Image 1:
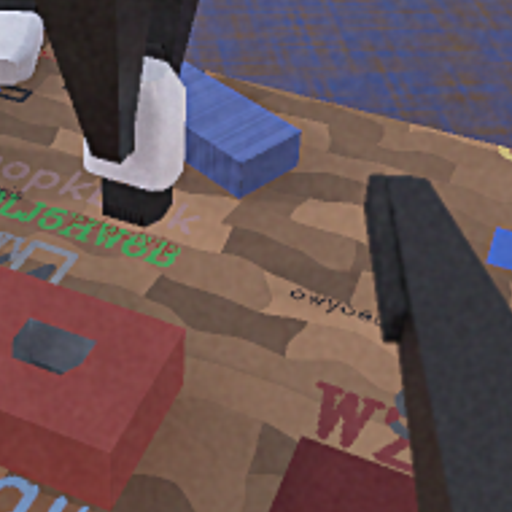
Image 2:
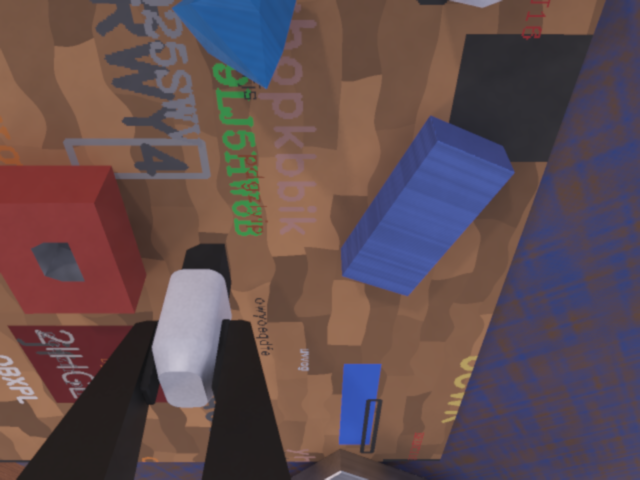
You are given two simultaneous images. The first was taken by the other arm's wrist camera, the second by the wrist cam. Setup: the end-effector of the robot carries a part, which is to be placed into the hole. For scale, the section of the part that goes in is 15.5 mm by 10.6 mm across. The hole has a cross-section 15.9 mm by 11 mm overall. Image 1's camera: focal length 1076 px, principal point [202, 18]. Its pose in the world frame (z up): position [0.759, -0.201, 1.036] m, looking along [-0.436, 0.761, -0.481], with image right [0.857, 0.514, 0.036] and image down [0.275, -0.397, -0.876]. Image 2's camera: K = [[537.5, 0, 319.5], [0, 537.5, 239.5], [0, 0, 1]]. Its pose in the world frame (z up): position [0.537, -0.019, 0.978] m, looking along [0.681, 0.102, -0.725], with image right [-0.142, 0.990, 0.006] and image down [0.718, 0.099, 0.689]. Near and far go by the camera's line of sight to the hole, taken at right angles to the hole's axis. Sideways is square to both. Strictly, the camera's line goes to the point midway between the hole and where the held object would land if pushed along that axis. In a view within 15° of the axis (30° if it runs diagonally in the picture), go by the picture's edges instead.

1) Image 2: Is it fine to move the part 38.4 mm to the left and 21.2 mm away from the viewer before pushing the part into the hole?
Yes. It's already straight, so go ahead.

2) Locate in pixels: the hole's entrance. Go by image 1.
[49, 347]

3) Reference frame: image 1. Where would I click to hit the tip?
[133, 209]

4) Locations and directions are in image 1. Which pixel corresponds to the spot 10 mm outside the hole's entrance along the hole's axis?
[47, 310]

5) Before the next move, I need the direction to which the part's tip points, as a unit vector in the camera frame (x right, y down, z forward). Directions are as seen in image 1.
[-0.04, 0.88, 0.48]

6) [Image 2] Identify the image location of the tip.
[209, 263]

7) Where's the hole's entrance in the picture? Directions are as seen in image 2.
[57, 262]

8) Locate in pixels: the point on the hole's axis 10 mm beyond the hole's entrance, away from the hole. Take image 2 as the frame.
[44, 289]

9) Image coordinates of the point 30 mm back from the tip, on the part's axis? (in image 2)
[190, 354]

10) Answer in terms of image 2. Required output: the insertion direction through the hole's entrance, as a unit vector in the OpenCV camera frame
[-0.01, -0.69, 0.72]

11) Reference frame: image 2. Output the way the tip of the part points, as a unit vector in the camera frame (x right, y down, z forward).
[-0.01, -0.69, 0.72]

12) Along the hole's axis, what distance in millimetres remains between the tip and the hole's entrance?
2.8 mm

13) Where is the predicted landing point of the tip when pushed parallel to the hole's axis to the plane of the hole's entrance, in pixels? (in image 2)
[210, 255]

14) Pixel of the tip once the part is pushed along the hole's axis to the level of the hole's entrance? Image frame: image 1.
[133, 218]

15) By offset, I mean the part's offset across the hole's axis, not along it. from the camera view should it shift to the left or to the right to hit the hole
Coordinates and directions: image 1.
to the left

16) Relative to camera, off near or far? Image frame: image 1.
Far
